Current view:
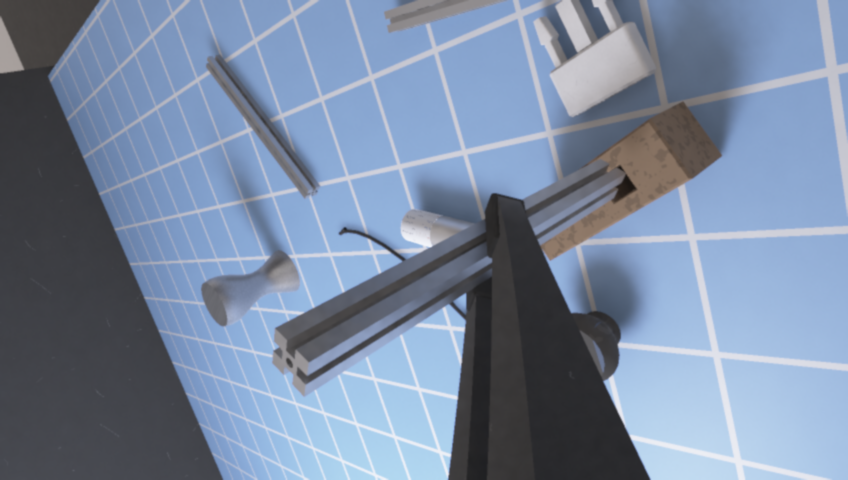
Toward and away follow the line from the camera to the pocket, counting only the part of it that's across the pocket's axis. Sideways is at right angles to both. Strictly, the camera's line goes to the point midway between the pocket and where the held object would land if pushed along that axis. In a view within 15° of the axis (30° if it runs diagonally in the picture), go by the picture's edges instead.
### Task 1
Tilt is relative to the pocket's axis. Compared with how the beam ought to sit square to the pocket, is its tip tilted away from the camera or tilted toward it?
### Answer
Away from the camera
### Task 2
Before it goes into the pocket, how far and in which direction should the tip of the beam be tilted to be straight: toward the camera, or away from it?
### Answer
2° toward the camera
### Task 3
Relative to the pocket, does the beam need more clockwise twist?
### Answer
Yes.
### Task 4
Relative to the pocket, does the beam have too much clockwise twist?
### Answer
No.
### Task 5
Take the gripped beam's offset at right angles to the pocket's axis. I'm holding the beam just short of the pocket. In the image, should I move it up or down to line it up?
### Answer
down
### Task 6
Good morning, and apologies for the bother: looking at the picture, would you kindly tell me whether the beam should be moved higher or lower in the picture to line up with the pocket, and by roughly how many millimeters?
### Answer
Lower, by 3.4 mm
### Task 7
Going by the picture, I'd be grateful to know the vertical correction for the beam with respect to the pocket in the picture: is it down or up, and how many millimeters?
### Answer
Down, 3.4 mm
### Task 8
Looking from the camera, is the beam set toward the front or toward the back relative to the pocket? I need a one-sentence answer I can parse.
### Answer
It is set toward the front.
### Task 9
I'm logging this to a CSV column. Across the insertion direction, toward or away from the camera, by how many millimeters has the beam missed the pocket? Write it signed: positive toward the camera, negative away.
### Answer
4.7
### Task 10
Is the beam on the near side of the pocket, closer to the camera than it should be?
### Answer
Yes
